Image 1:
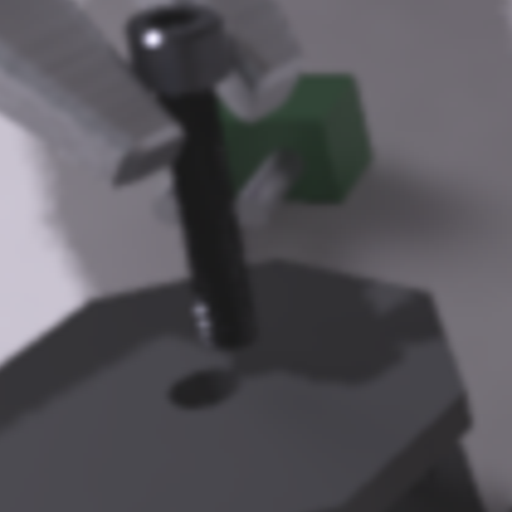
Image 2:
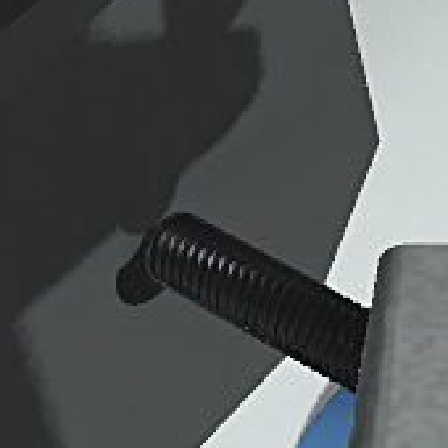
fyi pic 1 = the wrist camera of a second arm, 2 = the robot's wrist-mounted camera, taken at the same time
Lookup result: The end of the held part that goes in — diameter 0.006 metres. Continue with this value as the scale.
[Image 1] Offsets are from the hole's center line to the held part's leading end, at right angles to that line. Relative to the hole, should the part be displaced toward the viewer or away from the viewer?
Toward the viewer

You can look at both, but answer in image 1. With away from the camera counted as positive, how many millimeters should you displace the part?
-2.8 mm

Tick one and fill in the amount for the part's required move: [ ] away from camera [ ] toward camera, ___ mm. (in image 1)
Toward camera, 2.8 mm

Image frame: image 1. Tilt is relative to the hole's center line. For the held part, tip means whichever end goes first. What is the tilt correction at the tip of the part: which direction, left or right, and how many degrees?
Right, 5°

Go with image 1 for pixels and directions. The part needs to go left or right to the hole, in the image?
Left
